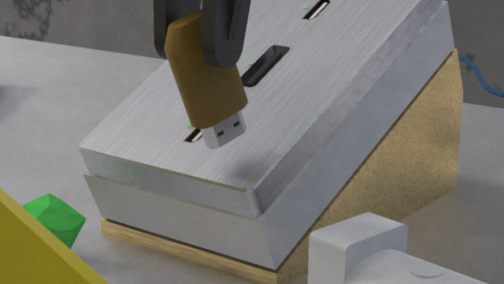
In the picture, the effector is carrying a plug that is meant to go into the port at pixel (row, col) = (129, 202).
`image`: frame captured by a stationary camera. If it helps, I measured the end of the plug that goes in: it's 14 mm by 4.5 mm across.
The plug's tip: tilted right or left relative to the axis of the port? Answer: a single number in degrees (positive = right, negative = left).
1

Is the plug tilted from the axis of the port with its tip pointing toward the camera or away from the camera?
Toward

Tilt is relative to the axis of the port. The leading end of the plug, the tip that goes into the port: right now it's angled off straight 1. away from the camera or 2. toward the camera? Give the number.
2

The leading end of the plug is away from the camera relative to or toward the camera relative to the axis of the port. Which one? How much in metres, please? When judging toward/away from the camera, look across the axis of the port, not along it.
0.0205 m toward

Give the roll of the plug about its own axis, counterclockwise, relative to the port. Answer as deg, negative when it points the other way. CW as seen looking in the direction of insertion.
-18

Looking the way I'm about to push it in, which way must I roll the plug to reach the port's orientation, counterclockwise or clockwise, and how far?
Counterclockwise, 18°.

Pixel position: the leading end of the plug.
(228, 138)

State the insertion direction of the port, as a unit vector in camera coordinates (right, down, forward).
[0.27, 0.76, 0.60]

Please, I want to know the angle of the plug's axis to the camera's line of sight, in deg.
64

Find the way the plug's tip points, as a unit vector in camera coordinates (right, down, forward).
[0.30, 0.83, 0.46]

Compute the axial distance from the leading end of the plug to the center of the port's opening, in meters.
0.0071

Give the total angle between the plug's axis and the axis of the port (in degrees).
9
